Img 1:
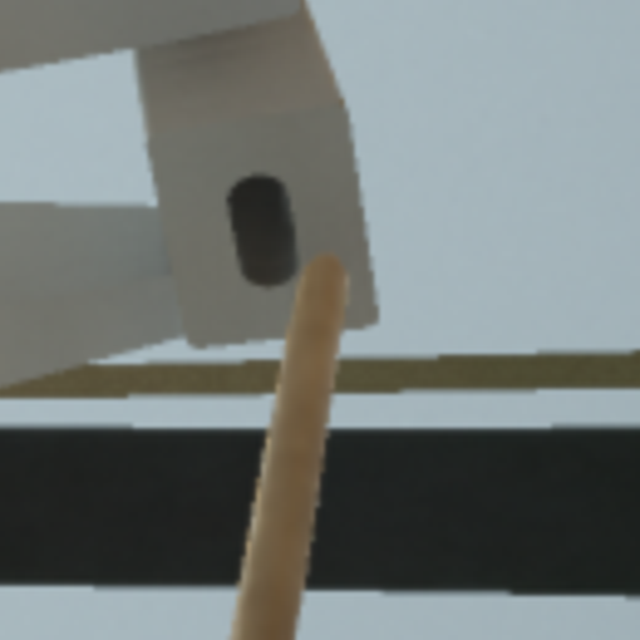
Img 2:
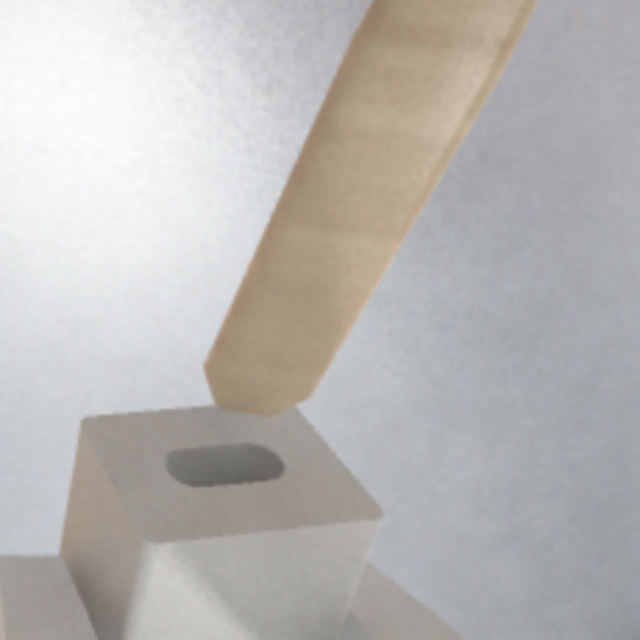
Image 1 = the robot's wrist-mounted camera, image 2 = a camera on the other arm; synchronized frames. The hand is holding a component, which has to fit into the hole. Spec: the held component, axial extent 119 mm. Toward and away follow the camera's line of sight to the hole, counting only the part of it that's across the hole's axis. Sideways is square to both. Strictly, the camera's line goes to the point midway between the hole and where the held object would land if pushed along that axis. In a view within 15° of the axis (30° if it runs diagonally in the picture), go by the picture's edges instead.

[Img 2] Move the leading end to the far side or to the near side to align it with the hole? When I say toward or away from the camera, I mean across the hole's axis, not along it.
near side
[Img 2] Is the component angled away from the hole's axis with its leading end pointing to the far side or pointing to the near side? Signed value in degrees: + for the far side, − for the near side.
12
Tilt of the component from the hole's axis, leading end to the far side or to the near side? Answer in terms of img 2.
far side
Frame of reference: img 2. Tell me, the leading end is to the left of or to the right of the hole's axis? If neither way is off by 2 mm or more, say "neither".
neither
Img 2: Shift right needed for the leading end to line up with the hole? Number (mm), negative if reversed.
-0.4
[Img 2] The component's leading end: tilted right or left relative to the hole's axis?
left
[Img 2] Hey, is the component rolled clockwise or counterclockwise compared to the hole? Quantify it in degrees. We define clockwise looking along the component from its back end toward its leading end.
clockwise, 18°
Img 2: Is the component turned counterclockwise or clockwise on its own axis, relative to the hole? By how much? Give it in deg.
clockwise, 18°
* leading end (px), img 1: [321, 281]
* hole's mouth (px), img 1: [263, 231]
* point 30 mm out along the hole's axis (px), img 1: [321, 459]
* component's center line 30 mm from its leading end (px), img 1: [281, 524]
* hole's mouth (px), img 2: [224, 464]
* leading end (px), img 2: [244, 404]
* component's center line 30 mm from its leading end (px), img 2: [370, 162]
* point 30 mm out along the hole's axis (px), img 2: [298, 177]
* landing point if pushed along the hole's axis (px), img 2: [236, 434]
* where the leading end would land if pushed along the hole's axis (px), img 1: [314, 256]
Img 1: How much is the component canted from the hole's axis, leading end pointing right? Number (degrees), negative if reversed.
14
